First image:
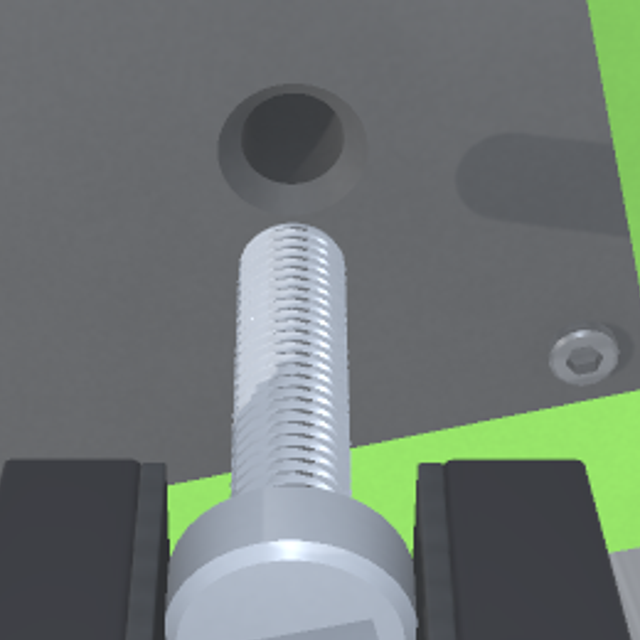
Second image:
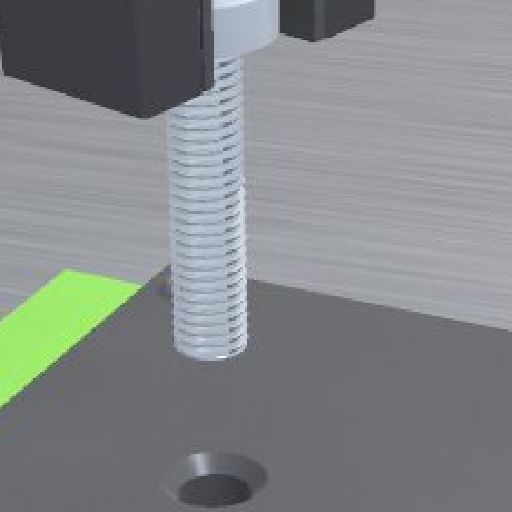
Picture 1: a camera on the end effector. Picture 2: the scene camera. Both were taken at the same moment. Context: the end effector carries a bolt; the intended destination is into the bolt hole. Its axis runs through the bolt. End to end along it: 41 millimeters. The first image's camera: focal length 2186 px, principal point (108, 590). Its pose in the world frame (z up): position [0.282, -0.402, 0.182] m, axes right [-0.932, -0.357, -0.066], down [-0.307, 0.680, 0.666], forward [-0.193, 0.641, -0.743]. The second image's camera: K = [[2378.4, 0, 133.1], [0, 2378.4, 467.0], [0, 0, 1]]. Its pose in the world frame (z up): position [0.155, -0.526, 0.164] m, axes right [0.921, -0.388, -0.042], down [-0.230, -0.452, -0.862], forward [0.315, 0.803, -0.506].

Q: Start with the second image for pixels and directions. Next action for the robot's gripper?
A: It's lined up and straight, so push it straight in.
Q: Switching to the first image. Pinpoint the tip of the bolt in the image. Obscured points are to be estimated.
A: (291, 266)
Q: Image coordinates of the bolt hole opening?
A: (292, 151)
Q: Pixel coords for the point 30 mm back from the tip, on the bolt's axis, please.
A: (290, 529)
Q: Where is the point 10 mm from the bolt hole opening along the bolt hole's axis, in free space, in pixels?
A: (292, 219)
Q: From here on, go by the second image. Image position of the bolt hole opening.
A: (214, 479)
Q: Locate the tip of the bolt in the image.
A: (211, 345)
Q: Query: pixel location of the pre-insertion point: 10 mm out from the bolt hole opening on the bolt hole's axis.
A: (211, 399)
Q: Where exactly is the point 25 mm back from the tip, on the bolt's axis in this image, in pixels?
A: (205, 126)
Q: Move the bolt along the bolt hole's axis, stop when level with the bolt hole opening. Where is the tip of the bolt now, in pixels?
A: (214, 479)
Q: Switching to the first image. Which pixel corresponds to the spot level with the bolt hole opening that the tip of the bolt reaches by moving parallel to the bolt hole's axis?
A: (292, 150)
